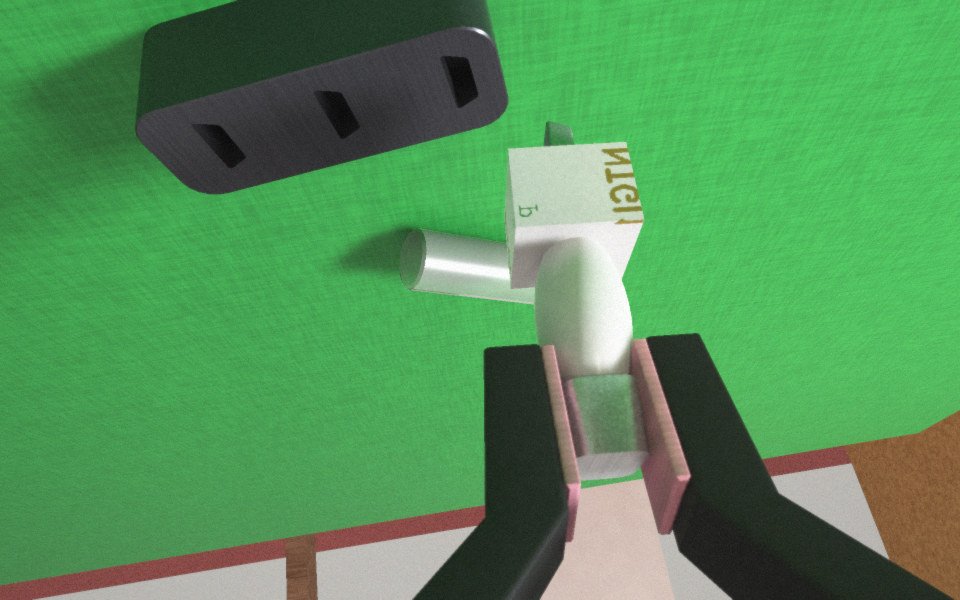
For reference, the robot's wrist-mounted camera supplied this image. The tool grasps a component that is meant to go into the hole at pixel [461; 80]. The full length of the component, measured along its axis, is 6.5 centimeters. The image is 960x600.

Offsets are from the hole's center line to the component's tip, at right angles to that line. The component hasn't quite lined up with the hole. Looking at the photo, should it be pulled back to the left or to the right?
It should be pulled back to the left.

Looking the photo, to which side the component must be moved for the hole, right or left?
Left

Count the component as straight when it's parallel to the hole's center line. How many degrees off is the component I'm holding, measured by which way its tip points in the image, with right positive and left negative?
4°

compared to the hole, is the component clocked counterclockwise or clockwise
clockwise

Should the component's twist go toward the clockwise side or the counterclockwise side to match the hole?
counterclockwise
